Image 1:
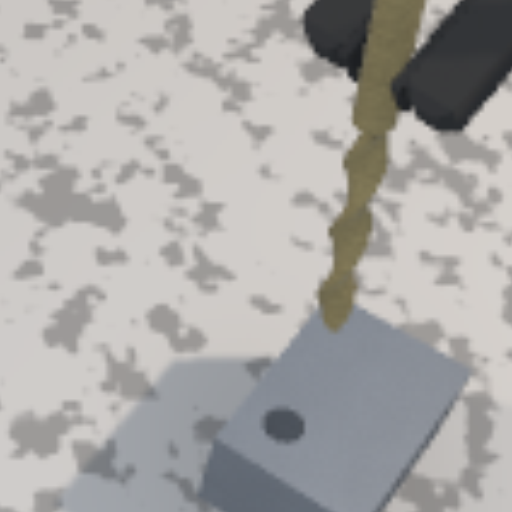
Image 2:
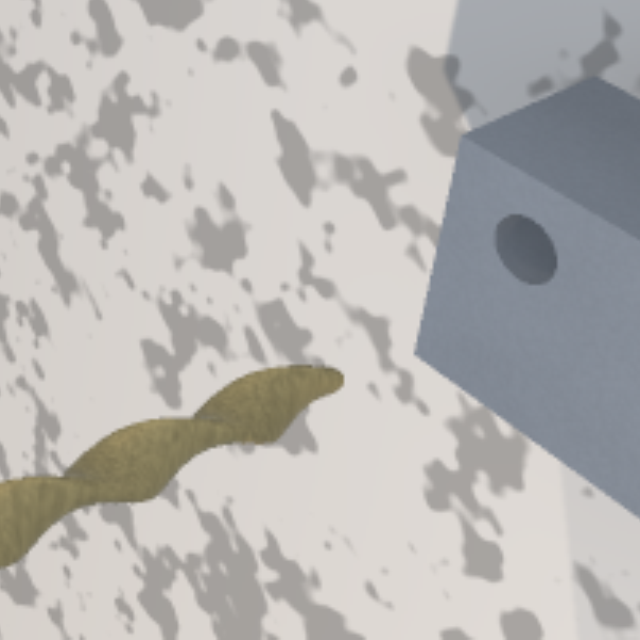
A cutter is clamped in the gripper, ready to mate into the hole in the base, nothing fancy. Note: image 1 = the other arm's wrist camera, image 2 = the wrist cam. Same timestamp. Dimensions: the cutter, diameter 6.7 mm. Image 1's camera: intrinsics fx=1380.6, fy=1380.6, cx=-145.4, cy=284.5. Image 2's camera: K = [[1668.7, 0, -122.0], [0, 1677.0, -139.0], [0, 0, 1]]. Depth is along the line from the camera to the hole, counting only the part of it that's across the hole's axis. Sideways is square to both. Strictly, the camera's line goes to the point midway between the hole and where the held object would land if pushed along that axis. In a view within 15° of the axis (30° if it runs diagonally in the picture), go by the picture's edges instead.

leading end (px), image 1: (330, 317)
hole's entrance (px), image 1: (283, 425)
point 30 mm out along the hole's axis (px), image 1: (314, 344)
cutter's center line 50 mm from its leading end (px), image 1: (375, 115)
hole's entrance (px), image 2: (525, 249)
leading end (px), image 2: (320, 380)
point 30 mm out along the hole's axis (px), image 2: (345, 342)
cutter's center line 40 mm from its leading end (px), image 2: (20, 516)
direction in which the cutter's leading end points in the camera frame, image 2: [0.81, -0.12, 0.57]
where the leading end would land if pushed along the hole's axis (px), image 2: (542, 263)
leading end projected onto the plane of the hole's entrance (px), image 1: (291, 418)

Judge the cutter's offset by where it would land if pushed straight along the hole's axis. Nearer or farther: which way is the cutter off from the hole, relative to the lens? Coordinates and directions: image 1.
Farther

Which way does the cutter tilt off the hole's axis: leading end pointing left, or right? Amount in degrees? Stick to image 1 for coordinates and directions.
right, 5 degrees

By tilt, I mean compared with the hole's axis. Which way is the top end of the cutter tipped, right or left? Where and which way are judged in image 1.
It's tipped left.

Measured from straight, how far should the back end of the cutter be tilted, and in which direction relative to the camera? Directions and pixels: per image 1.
2°, toward the camera

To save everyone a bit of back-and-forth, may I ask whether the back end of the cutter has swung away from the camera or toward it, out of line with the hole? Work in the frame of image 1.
Away
